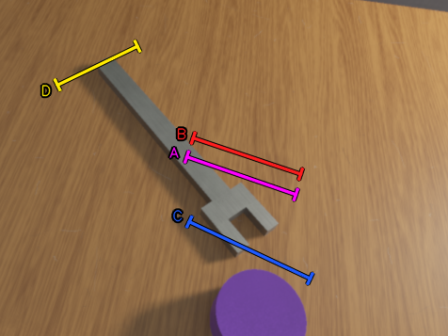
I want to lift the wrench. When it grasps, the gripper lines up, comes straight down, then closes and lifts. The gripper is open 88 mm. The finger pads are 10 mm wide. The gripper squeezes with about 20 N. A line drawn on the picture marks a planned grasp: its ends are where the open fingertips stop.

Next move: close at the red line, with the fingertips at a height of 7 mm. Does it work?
No.
